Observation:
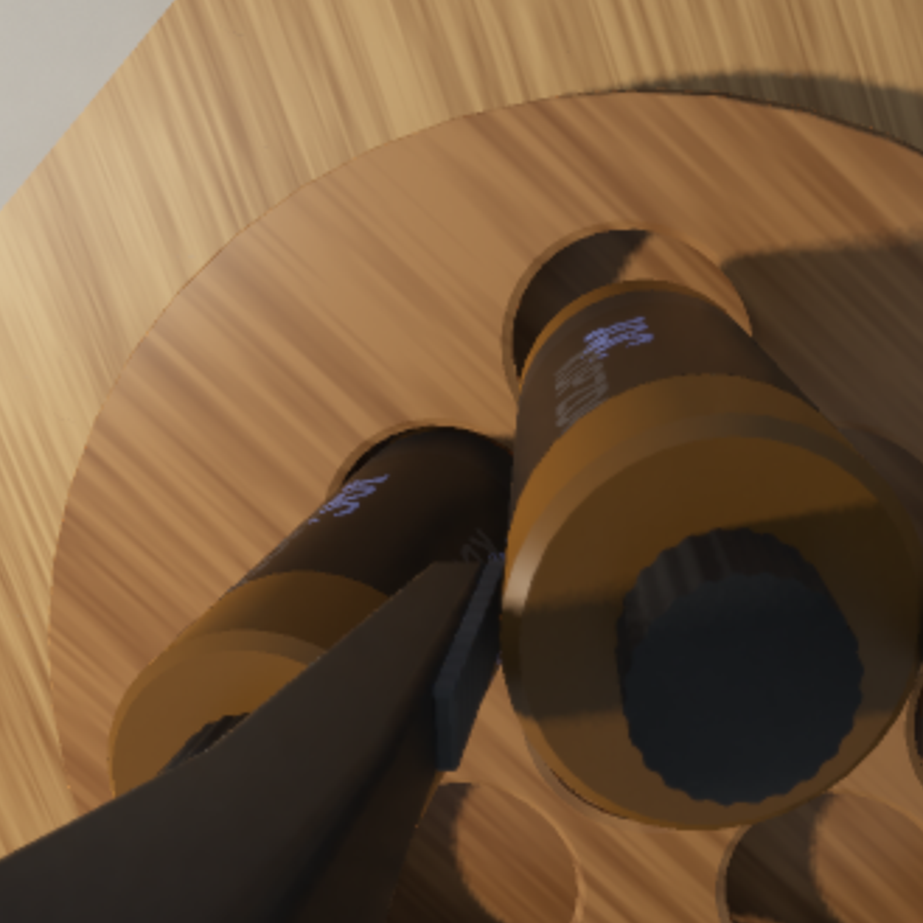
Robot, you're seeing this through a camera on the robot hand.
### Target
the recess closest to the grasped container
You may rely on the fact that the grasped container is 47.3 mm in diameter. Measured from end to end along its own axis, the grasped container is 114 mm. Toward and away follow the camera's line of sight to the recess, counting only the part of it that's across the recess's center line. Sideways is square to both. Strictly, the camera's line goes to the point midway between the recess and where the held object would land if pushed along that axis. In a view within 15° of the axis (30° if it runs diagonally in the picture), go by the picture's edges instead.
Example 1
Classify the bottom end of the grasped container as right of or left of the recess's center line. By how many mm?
right, 6.6 mm
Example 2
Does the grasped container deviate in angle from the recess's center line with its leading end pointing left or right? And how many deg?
left, 11 degrees
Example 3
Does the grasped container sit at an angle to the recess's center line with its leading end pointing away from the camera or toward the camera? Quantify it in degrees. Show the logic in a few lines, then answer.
Leading end at (641, 397)
50 mm back along its center line: (670, 479)
If it were straight, that would be at (589, 499)
The difference has a component of 52.7 px toward the camera
At about 6.2 px/mm, that's 52.7 / 6.2 = 8.5 mm
Its back end leans asin(8.5 / 50) = 10° that way, so its leading end points away from the camera
=> away, 10 degrees
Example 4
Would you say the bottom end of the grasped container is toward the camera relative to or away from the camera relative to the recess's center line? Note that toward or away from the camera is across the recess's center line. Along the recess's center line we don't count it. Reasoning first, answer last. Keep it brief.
Leading end at (641, 397), recess at (630, 350)
Gap along the axis ≈ 17.0 mm
Pushed straight in, it lands at (654, 372)
Its miss has a component of 7.6 px away from the camera
Scale that way ≈ 4.57 px/mm
Offset = 7.6 / 4.57 = 1.7 mm
=> away
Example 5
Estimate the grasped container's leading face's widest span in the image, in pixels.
223 px
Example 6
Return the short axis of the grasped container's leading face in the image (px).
213 px
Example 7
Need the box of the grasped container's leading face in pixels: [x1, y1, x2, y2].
[529, 288, 750, 504]
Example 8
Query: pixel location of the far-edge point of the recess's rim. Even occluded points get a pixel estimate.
(574, 450)
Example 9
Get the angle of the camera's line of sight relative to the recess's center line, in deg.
18 degrees
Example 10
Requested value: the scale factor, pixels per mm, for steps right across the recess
4.8
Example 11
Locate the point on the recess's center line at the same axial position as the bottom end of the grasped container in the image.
(616, 373)
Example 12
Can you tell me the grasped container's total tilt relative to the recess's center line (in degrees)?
14 degrees
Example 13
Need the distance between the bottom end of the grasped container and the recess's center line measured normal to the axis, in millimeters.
6.8 mm
